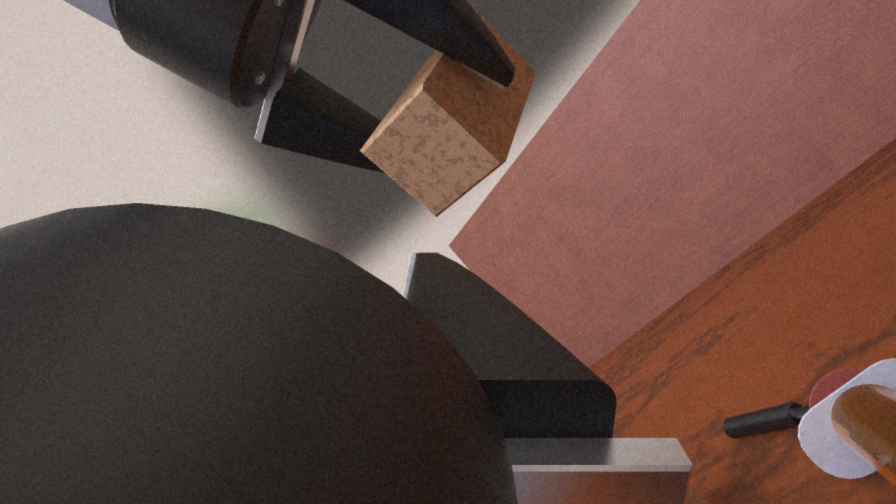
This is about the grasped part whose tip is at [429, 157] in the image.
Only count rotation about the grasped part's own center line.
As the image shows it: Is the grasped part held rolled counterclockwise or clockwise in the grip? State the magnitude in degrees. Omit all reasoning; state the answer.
14 degrees clockwise
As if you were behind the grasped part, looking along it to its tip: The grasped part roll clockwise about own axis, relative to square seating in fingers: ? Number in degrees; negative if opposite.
-14
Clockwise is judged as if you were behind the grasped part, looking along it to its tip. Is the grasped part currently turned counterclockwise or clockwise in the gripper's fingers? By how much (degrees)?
14 degrees counterclockwise
